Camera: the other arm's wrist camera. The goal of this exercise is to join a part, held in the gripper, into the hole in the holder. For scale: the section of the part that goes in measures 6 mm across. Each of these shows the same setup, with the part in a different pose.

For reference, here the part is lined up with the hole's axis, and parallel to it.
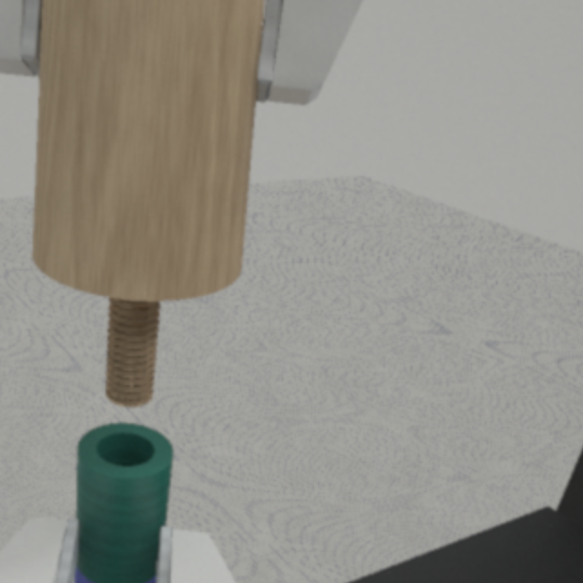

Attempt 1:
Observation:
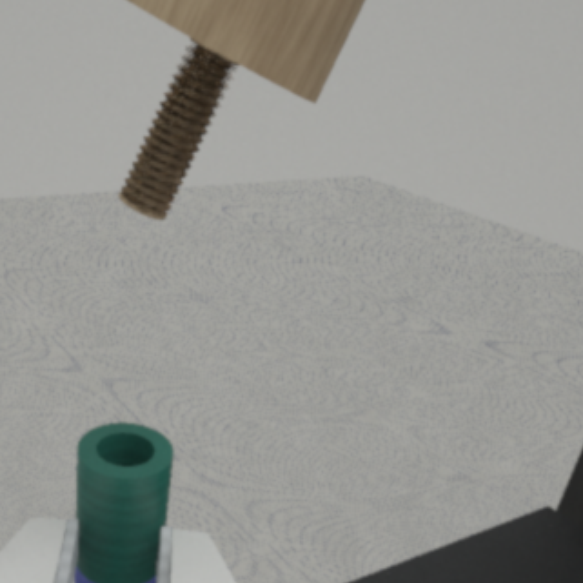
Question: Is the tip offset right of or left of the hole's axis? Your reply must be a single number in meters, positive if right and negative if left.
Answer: 0.000
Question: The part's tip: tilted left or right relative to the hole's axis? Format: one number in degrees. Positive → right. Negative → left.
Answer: -22
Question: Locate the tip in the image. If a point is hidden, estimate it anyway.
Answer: x=141, y=207
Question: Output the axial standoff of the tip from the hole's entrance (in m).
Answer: 0.030 m

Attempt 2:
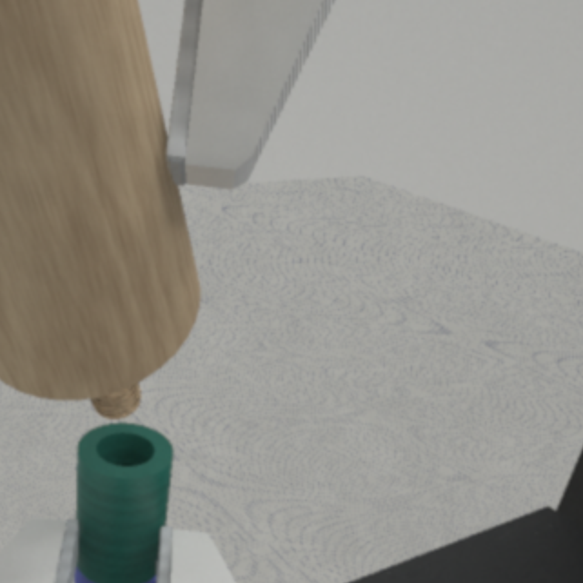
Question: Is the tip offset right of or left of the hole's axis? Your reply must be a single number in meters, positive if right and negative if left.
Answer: -0.001
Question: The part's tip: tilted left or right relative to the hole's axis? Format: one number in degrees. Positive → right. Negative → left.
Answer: +12
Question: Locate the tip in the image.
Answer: x=117, y=399
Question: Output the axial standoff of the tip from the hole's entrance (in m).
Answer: 0.009 m

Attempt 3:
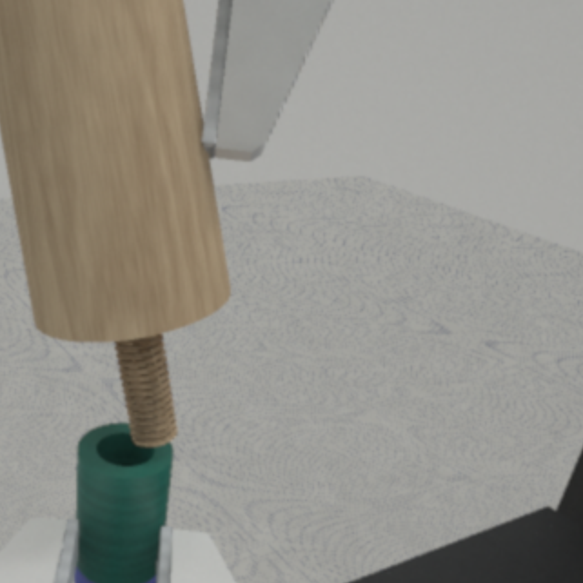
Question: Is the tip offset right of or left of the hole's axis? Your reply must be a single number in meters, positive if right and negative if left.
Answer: +0.004
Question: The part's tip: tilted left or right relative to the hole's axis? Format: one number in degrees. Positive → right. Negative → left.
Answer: +13
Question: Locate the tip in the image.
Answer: x=155, y=435
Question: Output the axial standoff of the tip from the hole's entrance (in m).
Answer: 0.002 m

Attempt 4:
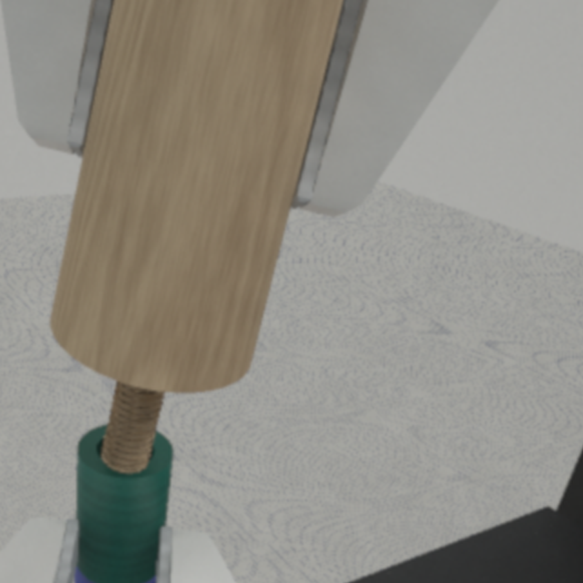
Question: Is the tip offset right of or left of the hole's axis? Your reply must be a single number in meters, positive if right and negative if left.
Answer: 0.000
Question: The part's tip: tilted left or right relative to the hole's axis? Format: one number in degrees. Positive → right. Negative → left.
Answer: -7
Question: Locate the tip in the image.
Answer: x=124, y=458
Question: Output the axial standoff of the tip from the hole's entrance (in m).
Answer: 0.001 m

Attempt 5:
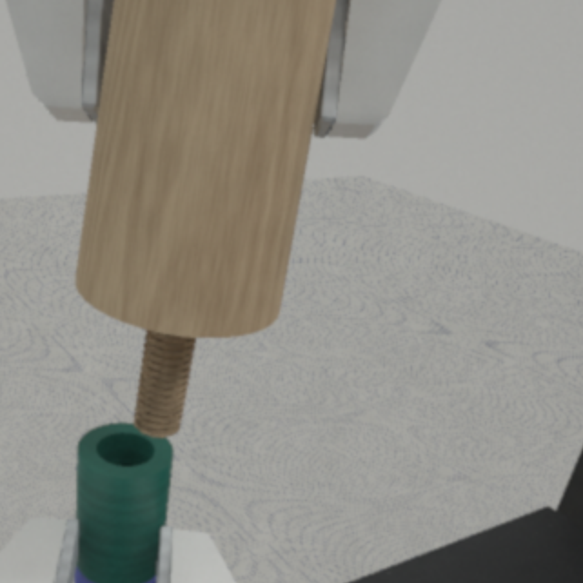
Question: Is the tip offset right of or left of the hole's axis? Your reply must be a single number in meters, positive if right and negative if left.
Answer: +0.004
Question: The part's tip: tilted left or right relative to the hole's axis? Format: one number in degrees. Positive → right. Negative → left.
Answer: -3
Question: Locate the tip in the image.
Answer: x=156, y=425
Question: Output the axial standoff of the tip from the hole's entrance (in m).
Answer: 0.005 m
